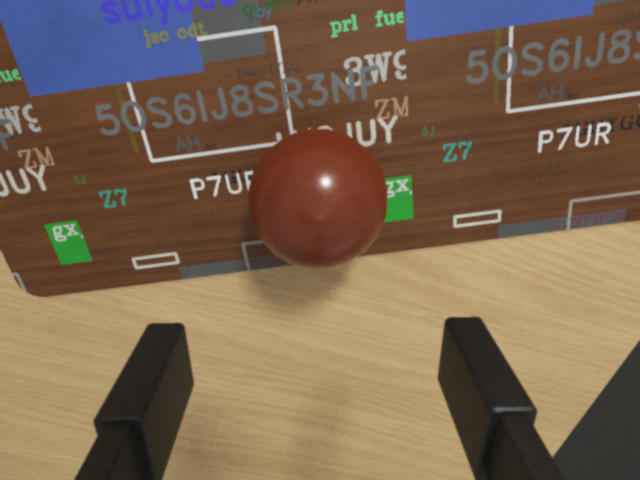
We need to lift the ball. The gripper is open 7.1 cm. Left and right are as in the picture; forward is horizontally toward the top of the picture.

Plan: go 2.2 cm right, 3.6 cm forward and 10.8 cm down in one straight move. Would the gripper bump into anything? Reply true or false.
true
